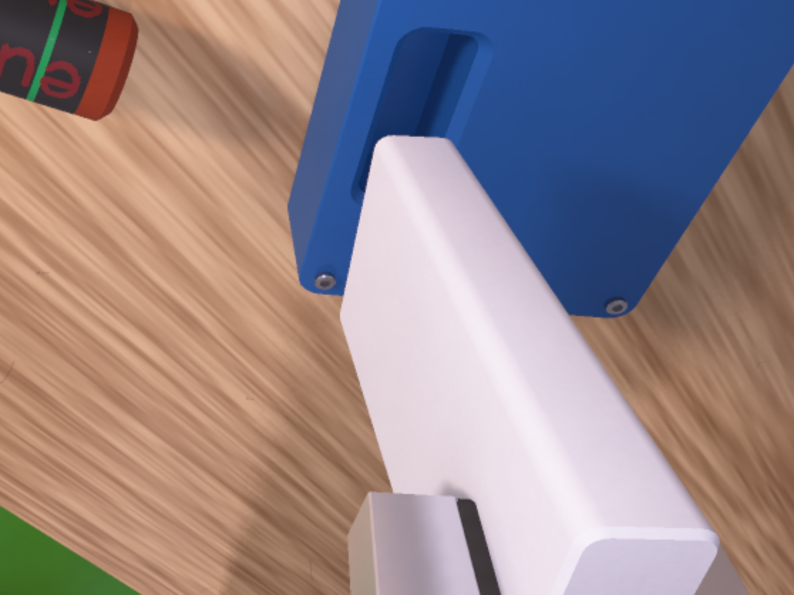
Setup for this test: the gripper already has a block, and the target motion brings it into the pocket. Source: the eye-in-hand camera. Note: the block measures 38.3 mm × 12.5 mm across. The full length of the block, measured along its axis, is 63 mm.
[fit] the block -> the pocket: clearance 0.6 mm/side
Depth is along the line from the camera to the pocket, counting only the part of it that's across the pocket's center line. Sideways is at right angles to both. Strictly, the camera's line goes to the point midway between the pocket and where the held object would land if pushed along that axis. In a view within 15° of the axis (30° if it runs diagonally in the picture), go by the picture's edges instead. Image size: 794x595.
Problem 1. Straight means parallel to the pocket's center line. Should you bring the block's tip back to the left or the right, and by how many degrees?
The right, 5°

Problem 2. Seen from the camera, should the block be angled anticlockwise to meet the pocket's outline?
No

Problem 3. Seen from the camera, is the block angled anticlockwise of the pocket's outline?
Yes

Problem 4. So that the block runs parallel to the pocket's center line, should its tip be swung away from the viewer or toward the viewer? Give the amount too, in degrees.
7 degrees toward

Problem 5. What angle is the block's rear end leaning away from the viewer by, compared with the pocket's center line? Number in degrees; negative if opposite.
-7
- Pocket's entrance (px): (417, 126)
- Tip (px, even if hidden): (393, 235)
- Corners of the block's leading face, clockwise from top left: (379, 136), (451, 139), (405, 322), (340, 320)
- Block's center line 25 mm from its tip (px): (446, 352)
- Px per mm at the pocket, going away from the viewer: 4.0

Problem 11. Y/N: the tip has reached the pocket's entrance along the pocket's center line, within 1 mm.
No
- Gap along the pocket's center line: 25.7 mm
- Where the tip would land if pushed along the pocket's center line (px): (362, 135)
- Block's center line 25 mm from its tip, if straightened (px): (434, 370)
